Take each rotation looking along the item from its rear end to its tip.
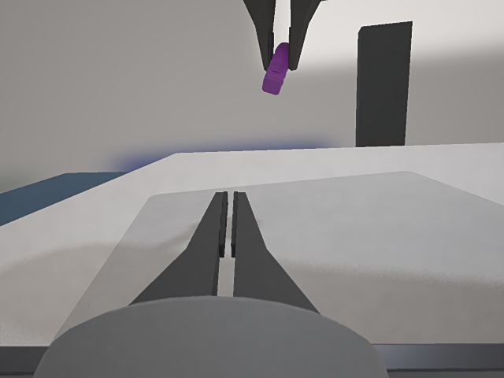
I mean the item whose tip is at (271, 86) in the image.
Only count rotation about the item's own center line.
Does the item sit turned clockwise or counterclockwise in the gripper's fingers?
Counterclockwise
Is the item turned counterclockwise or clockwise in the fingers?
Counterclockwise
